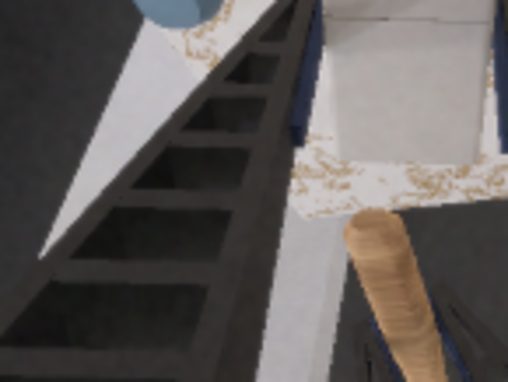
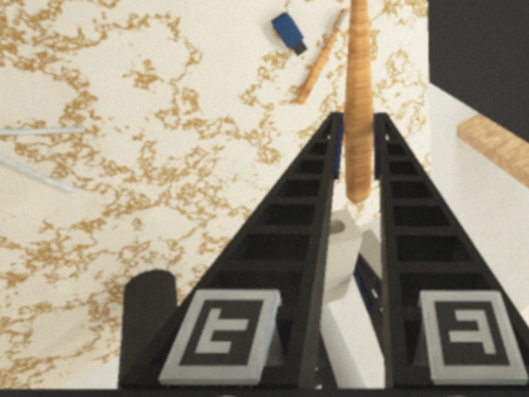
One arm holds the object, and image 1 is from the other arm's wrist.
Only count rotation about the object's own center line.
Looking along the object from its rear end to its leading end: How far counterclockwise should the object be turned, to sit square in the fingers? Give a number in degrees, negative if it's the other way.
-23.9
